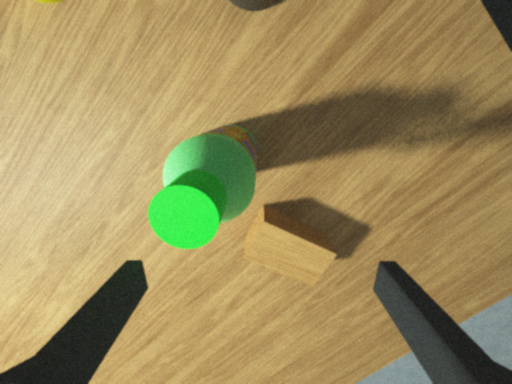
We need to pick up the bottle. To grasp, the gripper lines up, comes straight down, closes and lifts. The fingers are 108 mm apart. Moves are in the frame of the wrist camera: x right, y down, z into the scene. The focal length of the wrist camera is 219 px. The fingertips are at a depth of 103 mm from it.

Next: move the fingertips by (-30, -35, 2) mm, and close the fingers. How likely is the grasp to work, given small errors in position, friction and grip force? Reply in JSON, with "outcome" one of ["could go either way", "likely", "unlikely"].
{"outcome": "likely"}

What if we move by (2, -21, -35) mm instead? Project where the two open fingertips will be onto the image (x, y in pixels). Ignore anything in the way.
(94, 249) and (445, 250)

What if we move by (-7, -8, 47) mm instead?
(169, 237) and (327, 238)

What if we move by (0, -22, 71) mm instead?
(190, 214) and (326, 214)

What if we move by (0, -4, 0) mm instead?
(145, 266) and (375, 267)

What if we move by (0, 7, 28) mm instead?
(169, 268) and (349, 269)

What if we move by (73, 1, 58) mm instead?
(283, 246) and (432, 246)

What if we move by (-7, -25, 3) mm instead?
(133, 222) and (356, 222)

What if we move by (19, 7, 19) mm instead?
(196, 274) and (392, 275)
